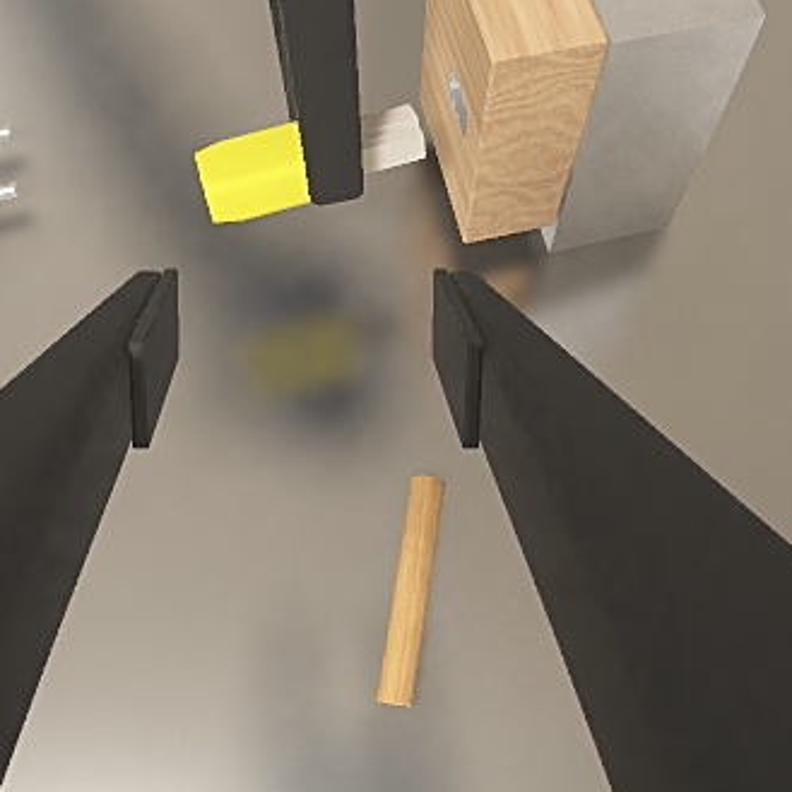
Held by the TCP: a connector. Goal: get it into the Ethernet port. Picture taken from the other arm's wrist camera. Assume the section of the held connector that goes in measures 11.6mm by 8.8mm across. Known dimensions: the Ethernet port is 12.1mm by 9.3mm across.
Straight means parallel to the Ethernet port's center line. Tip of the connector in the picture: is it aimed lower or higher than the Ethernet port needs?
higher
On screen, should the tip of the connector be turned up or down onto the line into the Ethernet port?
down
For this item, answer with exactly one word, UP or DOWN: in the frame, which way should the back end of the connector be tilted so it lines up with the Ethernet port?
UP
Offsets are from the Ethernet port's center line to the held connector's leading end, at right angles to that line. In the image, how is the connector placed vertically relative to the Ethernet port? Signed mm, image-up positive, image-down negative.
-5 mm
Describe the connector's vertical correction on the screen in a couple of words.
Move it up
